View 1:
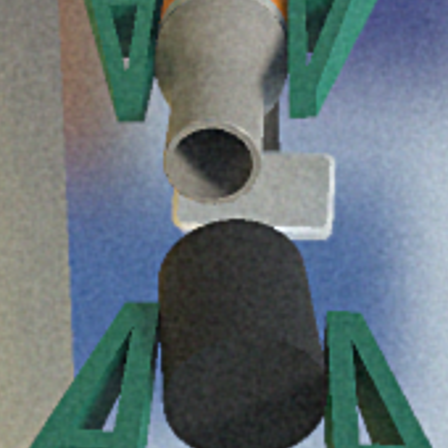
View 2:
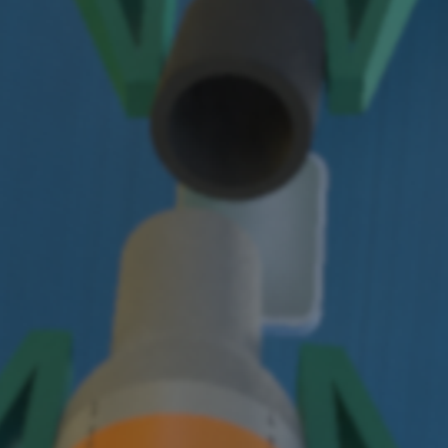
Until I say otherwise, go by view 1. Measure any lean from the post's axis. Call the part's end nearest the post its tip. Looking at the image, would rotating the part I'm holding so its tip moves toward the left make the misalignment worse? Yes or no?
Yes

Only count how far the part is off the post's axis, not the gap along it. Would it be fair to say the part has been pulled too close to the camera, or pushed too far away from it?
pushed

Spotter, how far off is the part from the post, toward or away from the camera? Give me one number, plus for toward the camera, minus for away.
-1 mm

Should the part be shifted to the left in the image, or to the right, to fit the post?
It should be shifted to the left.

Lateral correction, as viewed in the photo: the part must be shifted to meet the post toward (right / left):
Left
